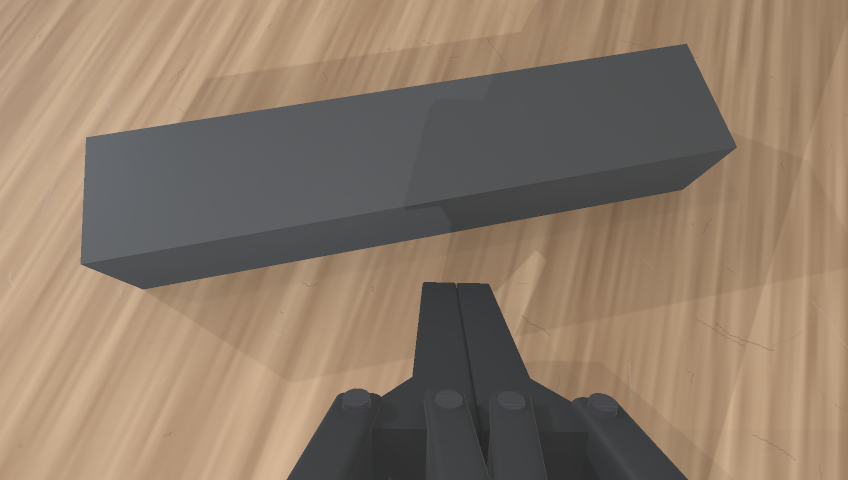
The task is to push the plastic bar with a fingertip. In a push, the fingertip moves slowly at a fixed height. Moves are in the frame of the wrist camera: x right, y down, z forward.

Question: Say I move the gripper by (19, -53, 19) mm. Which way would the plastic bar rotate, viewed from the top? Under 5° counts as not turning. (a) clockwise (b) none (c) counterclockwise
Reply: c

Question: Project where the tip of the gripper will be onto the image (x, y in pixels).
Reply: (510, 133)
